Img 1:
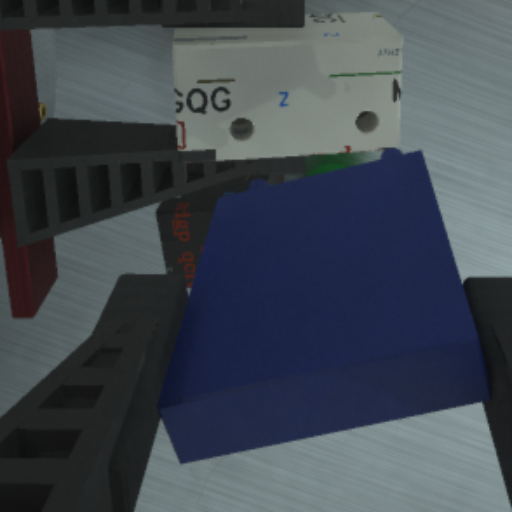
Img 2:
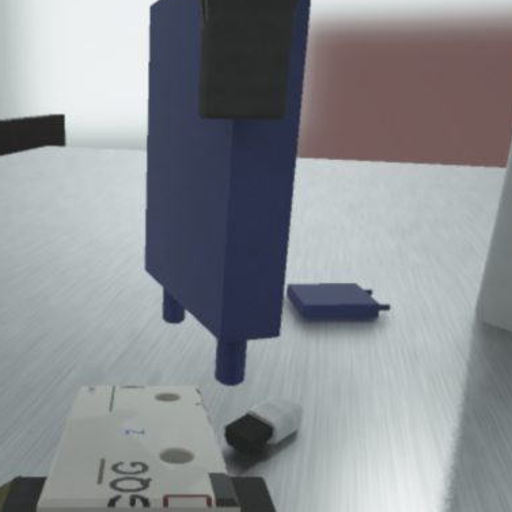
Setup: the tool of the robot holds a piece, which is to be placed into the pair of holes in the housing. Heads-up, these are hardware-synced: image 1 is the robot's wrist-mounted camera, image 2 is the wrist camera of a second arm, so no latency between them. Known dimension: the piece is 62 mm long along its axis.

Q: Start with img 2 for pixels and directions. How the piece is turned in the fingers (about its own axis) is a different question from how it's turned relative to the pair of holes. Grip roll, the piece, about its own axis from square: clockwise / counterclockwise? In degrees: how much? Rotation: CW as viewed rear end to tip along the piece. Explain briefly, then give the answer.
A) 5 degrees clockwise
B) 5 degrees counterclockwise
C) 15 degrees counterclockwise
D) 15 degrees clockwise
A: Across its tip, its midline runs from (186, 348) to (209, 345)
Square in the fingers, that would run from (185, 346) to (210, 347)
So it's rolled about 15° counterclockwise
Answer: C
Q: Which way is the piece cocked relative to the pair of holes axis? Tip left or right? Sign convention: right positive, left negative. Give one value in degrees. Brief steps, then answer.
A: Tip at (197, 347)
30 mm back along its center line: (205, 185)
If it were straight, that would be at (199, 184)
The difference has a component of 5.0 px right
At about 5.72 px/mm, that's 5.0 / 5.72 = 0.9 mm
Its rear end leans asin(0.9 / 30) = 2° that way, so its tip points left
Answer: -2
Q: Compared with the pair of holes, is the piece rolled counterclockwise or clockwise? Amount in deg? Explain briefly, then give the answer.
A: Across its tip, its midline runs from (186, 348) to (209, 345)
Matched to the pair of holes, that would run from (185, 346) to (210, 347)
So it's rolled about 15° counterclockwise
Answer: Counterclockwise, 15 degrees
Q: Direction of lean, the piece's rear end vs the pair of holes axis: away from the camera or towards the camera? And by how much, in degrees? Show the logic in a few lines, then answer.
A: If it were straight, the piece would be seen about 76° from end-on
It's seen about 67° from end-on
Its rear end leans 76 - 67 = 9° towards the camera, so its tip points away from the camera
Answer: Towards, 9 degrees
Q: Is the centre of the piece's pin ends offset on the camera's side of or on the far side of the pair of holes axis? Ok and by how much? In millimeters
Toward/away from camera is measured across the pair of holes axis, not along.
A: Far side, 2.7 mm
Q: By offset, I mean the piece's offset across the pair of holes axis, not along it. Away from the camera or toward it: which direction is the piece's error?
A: Away from the camera.
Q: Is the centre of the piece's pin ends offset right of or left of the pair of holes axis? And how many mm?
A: Right, 4.8 mm
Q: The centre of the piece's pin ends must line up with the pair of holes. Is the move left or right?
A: Left
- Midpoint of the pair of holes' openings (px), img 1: (305, 125)
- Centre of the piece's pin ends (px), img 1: (325, 172)
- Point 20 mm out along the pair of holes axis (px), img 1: (319, 164)
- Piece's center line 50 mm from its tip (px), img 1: (324, 338)
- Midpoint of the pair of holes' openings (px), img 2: (171, 422)
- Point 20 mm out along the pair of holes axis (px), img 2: (171, 315)
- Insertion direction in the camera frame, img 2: [0.00, 0.99, 0.11]
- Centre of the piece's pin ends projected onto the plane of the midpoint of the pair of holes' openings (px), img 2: (196, 417)
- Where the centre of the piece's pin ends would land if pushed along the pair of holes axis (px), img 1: (315, 145)
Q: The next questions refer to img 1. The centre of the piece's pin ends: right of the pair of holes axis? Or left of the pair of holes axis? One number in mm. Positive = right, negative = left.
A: 0.6
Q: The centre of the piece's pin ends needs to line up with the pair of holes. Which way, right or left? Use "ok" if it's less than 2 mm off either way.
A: ok
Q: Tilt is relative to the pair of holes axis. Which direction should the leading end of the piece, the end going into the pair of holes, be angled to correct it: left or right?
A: left
